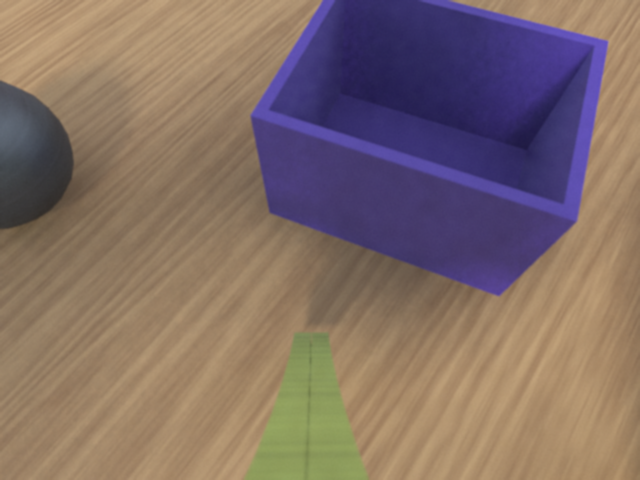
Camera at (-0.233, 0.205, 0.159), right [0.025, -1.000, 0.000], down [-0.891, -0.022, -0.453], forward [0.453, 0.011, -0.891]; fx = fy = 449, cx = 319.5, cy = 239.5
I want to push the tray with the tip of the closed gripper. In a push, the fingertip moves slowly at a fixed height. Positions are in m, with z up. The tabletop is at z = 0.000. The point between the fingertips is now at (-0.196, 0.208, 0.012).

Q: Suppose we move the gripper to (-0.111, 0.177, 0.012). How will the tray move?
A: It slides, and turns clockwise by about 15° (seen from above).
